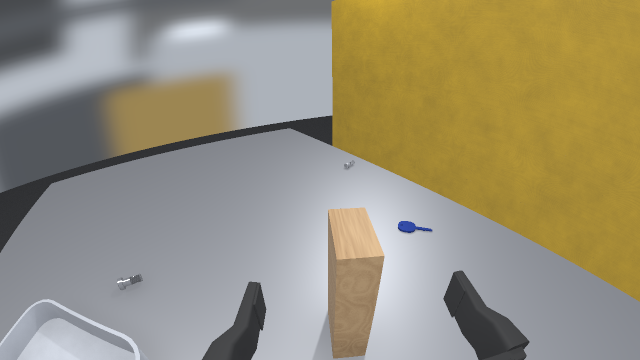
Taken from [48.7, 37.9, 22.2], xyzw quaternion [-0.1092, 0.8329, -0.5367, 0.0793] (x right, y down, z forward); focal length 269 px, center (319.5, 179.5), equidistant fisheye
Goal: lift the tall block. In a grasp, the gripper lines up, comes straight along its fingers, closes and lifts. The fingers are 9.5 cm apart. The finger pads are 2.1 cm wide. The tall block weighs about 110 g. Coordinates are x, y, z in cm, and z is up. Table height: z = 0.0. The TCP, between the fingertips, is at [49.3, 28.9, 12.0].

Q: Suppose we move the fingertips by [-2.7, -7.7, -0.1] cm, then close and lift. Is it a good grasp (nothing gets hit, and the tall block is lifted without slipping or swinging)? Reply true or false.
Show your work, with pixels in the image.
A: Open fingertips: [346, 223] and [468, 216]
Their height above the table: 11.9 cm
Way in: a finger hits the tall block at [342, 258].
Answer: false
